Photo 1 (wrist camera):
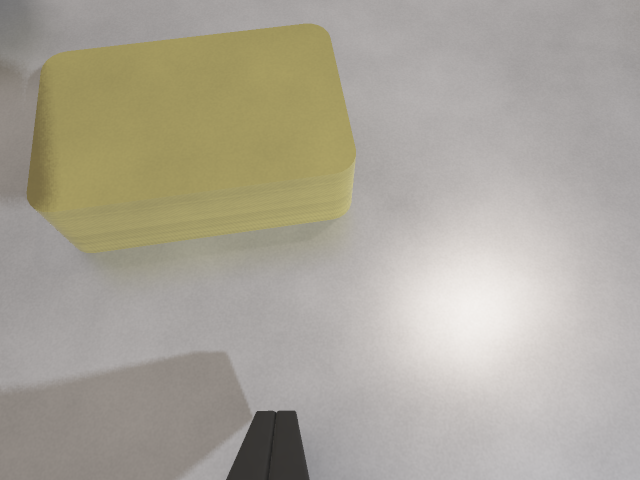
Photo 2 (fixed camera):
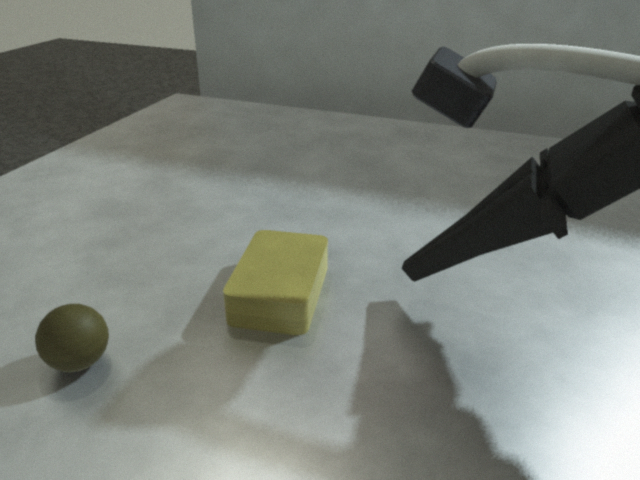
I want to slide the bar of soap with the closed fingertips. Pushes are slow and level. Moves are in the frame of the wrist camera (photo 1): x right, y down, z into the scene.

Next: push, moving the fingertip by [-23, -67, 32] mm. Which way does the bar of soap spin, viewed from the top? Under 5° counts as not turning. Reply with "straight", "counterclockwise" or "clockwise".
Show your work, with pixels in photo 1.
The push goes from [278, 432] to [206, 155].
In photo 1, it goes mostly up.
The center of mass is at [201, 136]. Projected to the push's height, it's at [195, 121].
The push's line passes through the center of mass.
Pushing up, through the center of mass, slides it with almost no turn.
Answer: straight

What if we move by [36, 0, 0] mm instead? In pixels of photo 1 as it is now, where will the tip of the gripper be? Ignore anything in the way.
[441, 432]

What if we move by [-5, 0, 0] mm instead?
[254, 431]
